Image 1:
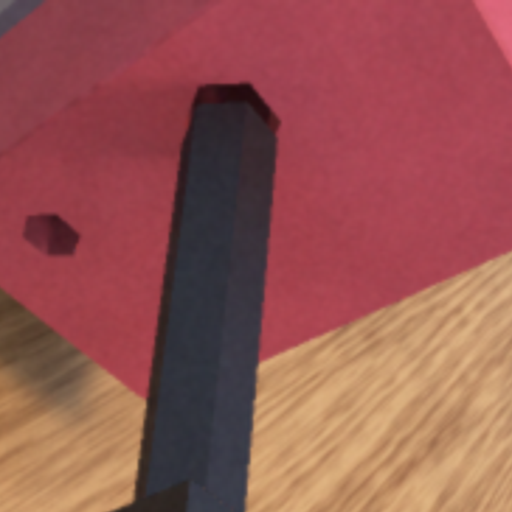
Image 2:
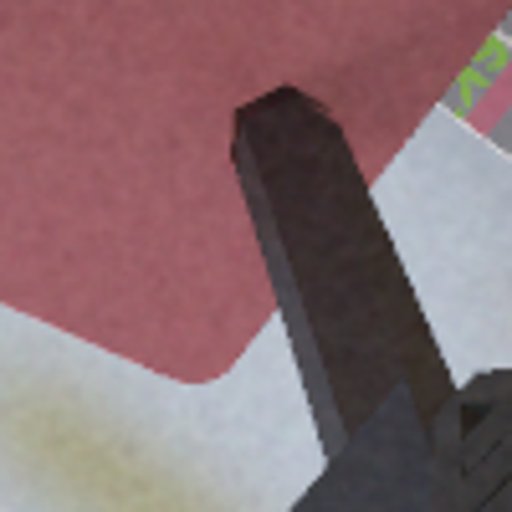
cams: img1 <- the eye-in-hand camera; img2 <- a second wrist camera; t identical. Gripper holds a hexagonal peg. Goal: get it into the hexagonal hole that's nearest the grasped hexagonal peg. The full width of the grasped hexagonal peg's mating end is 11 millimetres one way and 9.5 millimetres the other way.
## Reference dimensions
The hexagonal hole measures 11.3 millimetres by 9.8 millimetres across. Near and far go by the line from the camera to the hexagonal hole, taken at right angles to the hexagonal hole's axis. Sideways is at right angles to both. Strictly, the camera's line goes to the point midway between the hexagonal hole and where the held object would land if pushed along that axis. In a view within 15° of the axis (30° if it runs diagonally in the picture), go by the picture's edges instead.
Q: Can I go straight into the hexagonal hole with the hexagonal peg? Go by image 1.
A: Yes. It's lined up and straight, so guide it straight in.
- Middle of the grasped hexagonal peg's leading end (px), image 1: [229, 139]
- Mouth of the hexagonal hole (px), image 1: [232, 123]
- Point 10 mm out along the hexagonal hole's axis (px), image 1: [222, 187]
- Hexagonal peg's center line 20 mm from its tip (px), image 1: [214, 275]
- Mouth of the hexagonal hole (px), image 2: [281, 135]
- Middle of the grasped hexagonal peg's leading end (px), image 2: [287, 147]
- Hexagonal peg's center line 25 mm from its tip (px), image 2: [339, 285]
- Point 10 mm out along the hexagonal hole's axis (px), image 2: [303, 183]
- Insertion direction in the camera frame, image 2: [-0.17, -0.67, 0.73]
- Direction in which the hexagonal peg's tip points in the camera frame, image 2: [-0.13, -0.67, 0.73]
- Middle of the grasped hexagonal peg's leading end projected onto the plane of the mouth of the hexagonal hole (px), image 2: [281, 135]
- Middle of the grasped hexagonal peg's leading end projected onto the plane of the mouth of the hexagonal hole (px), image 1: [232, 123]

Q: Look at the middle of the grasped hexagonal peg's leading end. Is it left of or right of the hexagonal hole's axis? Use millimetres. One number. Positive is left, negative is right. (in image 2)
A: 0.0
